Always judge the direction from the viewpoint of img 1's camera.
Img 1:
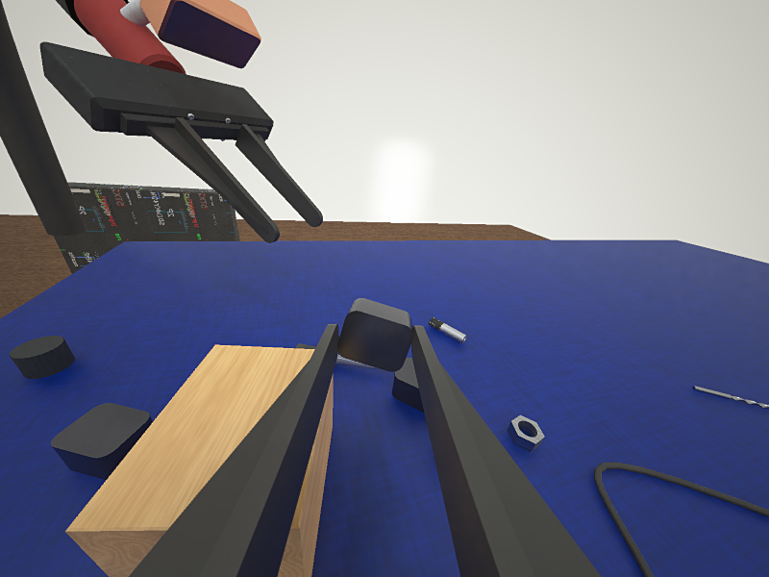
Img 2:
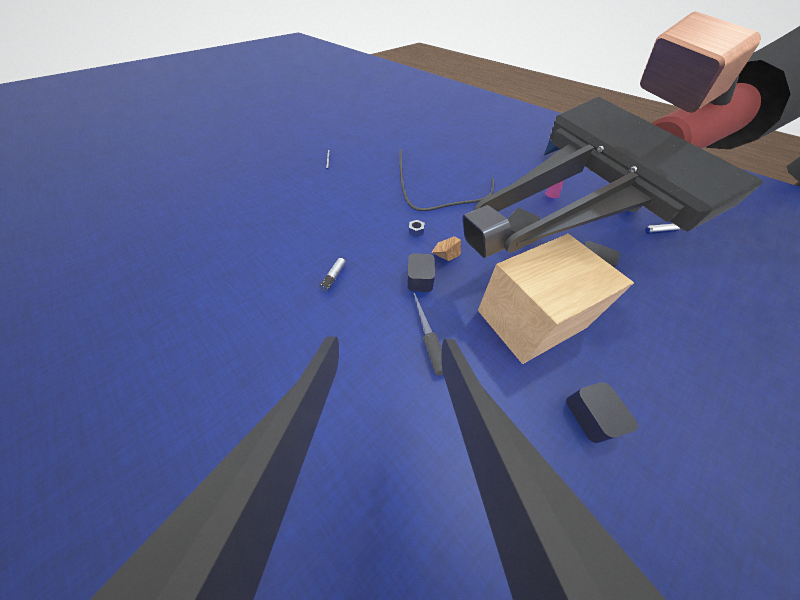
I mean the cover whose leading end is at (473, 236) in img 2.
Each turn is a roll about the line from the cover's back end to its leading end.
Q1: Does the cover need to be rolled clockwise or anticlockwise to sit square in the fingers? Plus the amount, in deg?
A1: 16° anticlockwise
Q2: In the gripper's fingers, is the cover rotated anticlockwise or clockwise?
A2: clockwise
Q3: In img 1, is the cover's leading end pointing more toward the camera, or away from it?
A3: away
